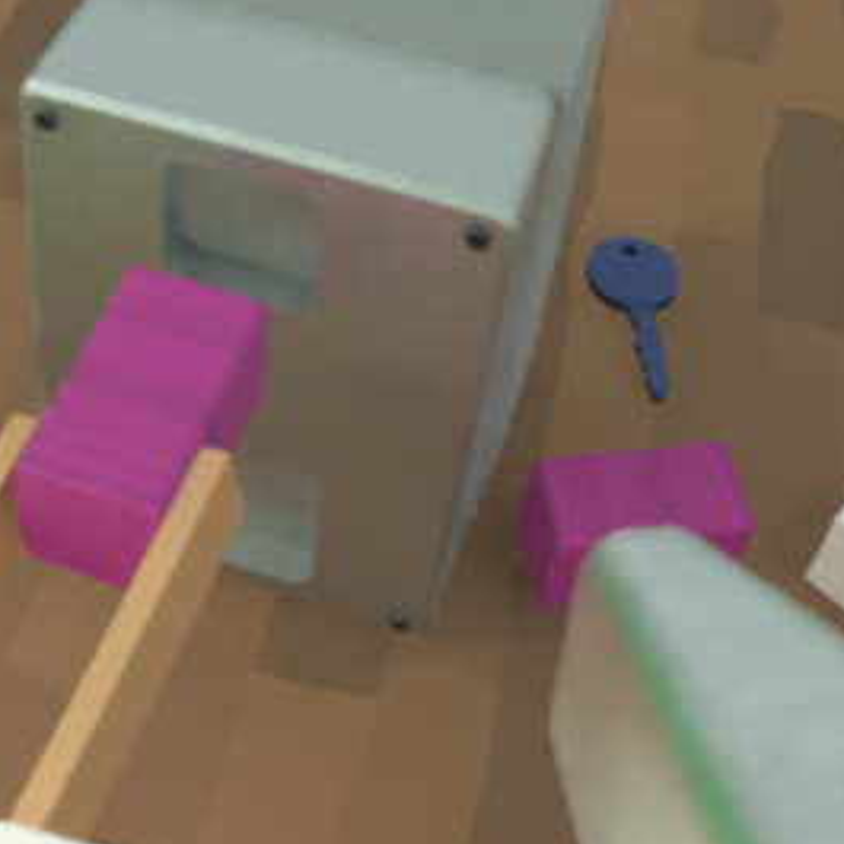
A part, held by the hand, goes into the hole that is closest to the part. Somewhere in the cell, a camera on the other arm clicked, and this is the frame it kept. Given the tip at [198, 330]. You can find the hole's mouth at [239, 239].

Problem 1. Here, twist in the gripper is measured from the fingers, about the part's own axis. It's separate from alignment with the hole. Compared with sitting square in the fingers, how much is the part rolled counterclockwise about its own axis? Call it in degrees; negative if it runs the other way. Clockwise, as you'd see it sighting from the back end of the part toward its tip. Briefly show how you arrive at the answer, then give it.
Across its tip, its midline runs from [134, 310] to [264, 349]
Square in the fingers, that would run from [136, 321] to [263, 339]
So it's rolled about 13° clockwise
So: -13

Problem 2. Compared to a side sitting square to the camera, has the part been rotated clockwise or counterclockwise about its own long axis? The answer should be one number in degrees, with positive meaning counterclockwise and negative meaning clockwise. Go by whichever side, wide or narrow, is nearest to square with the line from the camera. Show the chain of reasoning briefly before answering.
Across its tip, its midline runs from [134, 310] to [264, 349]
Square to the camera, that would run from [137, 297] to [260, 362]
So it's rolled about 17° counterclockwise
So: +17

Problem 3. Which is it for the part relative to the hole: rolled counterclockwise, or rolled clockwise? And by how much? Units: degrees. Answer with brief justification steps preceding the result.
Across its tip, its midline runs from [134, 310] to [264, 349]
Matched to the hole, that would run from [134, 310] to [264, 349]
So it's rolled about 0°
So: 0°

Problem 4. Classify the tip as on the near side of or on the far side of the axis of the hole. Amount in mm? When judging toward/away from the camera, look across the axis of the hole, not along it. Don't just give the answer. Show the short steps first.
Tip at [198, 330], hole at [239, 239]
Gap along the axis ≈ 15.2 mm
Pushed straight in, it lands at [234, 262]
Its miss has a component of 22.6 px to the far side
Scale that way ≈ 4.36 px/mm
Offset = 22.6 / 4.36 = 5.2 mm
So: 5.2 mm to the far side
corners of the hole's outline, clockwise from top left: [161, 155], [323, 200], [312, 319], [161, 274]
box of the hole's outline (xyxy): [161, 155, 323, 319]
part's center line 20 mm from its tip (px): [146, 428]
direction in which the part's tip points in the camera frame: [0.42, -0.68, 0.60]
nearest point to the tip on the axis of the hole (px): [202, 306]
